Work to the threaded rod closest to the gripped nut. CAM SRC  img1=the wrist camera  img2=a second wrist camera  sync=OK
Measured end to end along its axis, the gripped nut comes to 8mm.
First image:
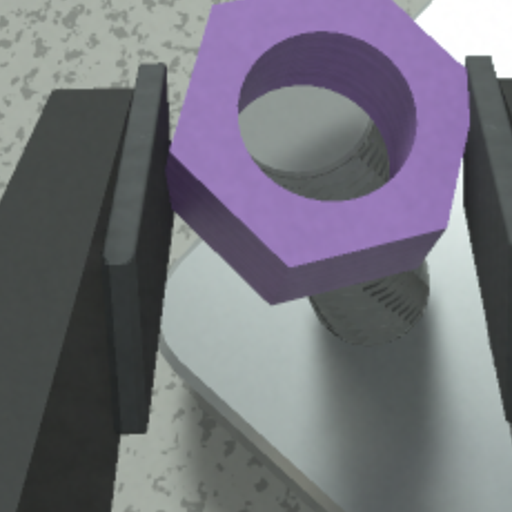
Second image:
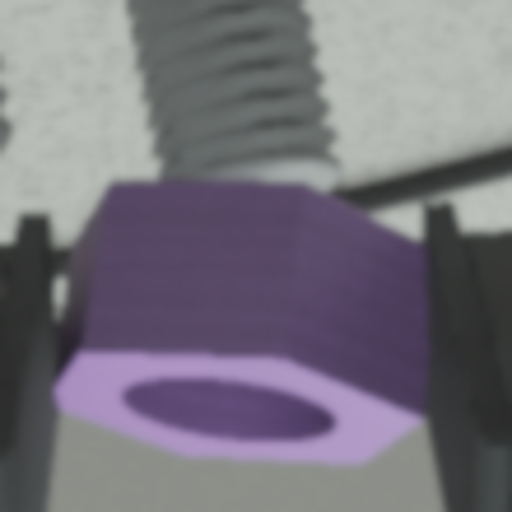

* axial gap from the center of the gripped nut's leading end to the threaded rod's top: 4.1 mm

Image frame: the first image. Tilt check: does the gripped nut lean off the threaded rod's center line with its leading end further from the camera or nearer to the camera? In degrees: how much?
11° further

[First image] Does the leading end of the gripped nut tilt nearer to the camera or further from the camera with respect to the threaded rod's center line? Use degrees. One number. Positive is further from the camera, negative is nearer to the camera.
11
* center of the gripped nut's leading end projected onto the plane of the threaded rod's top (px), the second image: (236, 162)
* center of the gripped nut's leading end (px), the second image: (251, 242)
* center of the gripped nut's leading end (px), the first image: (306, 164)

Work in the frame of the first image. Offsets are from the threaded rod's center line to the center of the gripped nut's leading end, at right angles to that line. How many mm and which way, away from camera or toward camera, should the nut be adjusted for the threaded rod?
5.9 mm away from the camera.
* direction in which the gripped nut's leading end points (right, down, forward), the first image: [-0.17, 0.40, 0.90]
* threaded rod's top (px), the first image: (302, 108)

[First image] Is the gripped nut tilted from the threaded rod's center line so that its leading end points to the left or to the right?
left
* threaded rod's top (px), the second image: (252, 192)
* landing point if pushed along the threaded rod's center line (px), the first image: (317, 191)
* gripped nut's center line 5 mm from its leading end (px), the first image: (318, 135)
